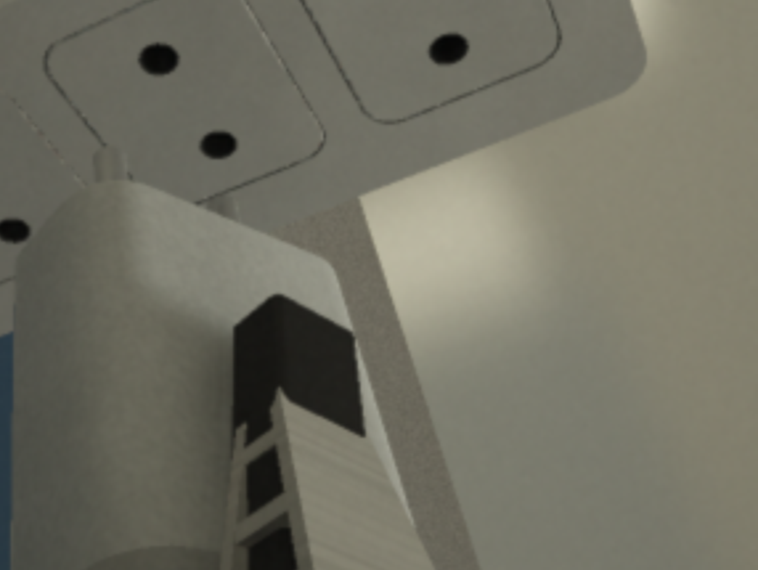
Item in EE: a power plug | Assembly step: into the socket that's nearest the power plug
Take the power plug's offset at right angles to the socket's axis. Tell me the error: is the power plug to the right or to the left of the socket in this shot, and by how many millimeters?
To the left, 4 millimeters

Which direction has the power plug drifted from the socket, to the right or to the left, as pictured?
It has drifted to the left.

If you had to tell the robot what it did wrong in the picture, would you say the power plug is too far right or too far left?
I'd say it's too far left.

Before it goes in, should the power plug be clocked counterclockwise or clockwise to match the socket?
clockwise

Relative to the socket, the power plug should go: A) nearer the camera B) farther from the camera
A

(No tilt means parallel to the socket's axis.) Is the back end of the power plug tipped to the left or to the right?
right
